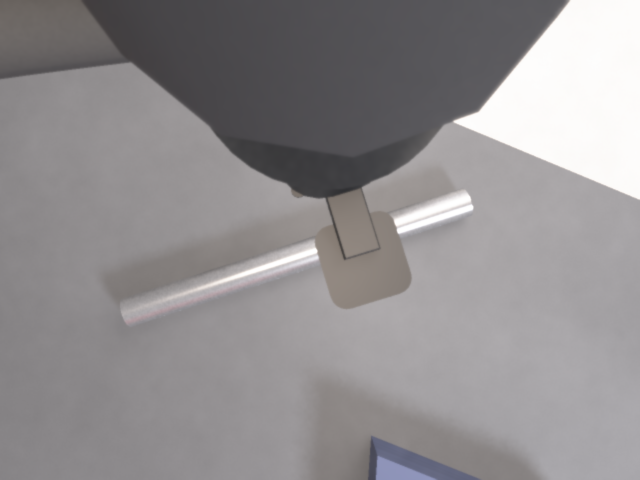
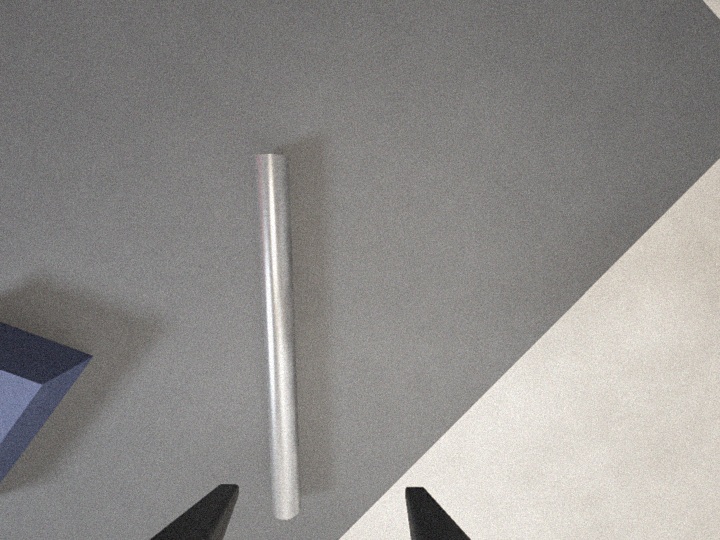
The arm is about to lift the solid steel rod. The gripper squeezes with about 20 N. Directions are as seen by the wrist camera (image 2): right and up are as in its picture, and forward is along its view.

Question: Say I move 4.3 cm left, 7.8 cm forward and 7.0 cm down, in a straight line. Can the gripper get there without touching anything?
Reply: Yes.

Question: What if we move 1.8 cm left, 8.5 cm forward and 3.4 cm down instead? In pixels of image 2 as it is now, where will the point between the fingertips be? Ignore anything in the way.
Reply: [306, 461]

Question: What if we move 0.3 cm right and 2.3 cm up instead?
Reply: [329, 429]

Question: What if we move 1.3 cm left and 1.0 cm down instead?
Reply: [287, 517]
